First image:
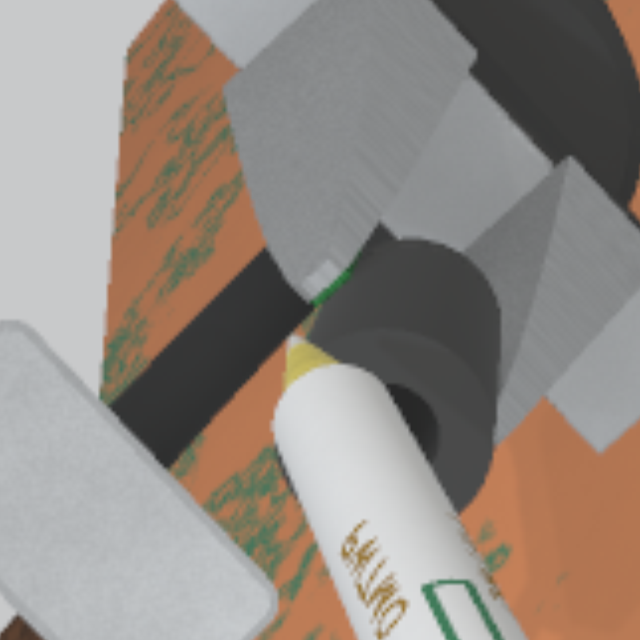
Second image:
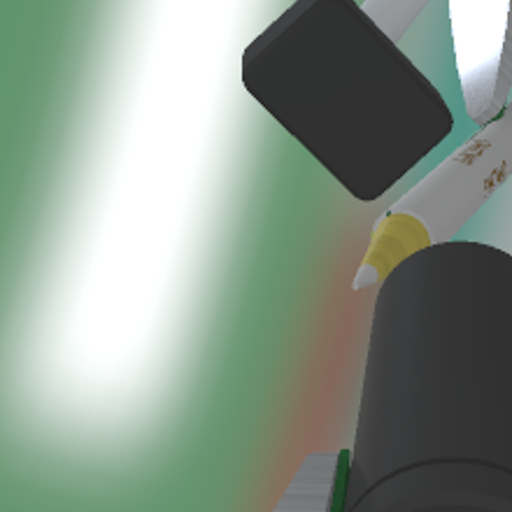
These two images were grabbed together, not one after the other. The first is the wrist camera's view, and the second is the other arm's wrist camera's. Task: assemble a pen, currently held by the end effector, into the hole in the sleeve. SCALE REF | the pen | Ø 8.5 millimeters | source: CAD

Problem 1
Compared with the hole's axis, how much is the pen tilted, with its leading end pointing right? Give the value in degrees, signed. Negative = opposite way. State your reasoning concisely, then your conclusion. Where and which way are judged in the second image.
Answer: Leading end at (355, 286)
50 mm back along its center line: (479, 166)
If it were straight, that would be at (384, 126)
The difference has a component of 98.3 px right
At about 6.63 px/mm, that's 98.3 / 6.63 = 14.8 mm
Its back end leans asin(14.8 / 50) = 17° that way, so its leading end points left
Answer: -17
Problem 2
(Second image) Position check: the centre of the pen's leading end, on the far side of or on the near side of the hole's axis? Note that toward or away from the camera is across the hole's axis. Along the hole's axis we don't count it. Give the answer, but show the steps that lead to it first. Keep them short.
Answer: Leading end at (355, 286), hole at (460, 318)
Gap along the axis ≈ 11.8 mm
Pushed straight in, it lands at (345, 340)
Its miss has a component of 33.3 px to the far side
Scale that way ≈ 8.29 px/mm
Offset = 33.3 / 8.29 = 4.0 mm
Answer: far side
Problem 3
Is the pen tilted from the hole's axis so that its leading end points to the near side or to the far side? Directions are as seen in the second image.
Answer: near side
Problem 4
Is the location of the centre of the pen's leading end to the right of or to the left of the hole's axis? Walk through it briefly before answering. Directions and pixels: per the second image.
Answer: Leading end at (355, 286), hole at (460, 318)
Gap along the axis ≈ 11.8 mm
Pushed straight in, it lands at (345, 340)
Its miss has a component of 112.3 px left
Scale that way ≈ 9.52 px/mm
Offset = 112.3 / 9.52 = 11.8 mm
Answer: left
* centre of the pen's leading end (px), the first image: (293, 339)
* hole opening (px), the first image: (384, 436)
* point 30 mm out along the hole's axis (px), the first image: (355, 556)
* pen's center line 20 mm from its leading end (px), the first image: (345, 445)
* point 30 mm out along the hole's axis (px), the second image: (463, 198)
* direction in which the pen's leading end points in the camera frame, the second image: [-0.29, 0.24, -0.93]
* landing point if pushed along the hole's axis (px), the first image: (309, 306)
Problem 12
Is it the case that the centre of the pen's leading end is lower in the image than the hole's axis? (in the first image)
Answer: no
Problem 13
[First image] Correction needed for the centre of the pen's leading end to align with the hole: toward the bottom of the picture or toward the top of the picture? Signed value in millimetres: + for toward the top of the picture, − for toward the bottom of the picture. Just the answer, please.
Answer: -11.0
